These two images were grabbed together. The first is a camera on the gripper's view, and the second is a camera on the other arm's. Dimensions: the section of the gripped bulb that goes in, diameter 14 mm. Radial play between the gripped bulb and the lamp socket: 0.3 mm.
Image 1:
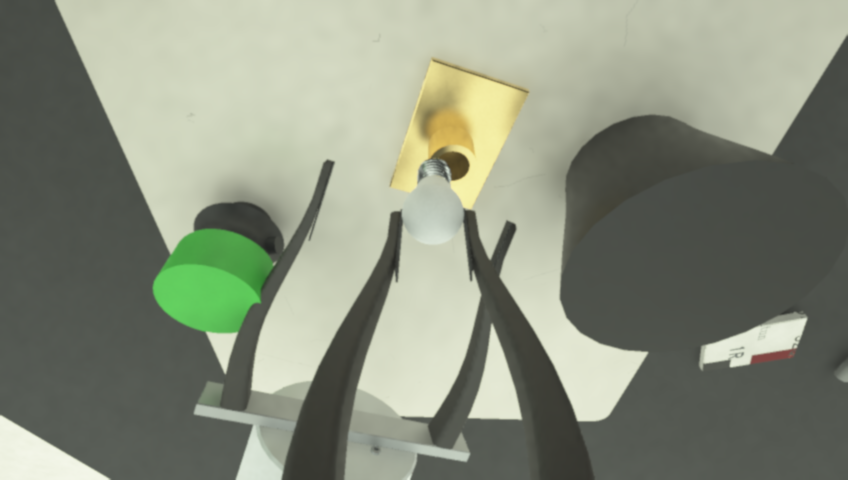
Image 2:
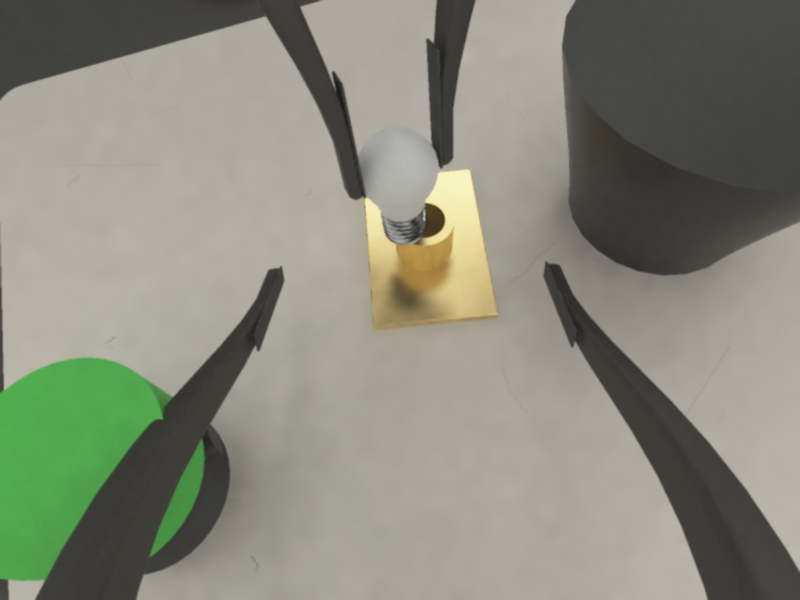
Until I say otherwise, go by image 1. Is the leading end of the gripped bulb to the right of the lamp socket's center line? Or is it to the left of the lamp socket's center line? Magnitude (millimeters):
8 mm left

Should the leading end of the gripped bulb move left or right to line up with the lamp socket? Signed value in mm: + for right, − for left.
8

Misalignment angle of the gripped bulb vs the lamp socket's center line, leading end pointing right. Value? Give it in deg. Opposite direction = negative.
2

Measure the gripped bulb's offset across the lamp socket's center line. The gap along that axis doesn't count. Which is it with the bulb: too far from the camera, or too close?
Too far from the camera, 1 mm.

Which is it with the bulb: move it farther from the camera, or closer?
Move it closer to the camera, 1 mm.

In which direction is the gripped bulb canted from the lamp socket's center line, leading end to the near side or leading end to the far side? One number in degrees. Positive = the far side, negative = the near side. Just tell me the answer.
0
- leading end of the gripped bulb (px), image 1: (434, 171)
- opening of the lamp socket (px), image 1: (452, 166)
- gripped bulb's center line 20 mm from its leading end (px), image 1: (433, 199)
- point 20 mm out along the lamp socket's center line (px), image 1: (454, 194)
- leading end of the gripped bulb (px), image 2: (404, 228)
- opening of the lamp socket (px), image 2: (423, 220)
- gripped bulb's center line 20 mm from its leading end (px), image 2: (399, 189)
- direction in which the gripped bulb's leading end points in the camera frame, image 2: [0.07, 0.45, 0.89]
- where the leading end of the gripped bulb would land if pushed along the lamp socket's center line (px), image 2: (404, 231)
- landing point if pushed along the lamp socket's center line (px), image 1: (434, 169)
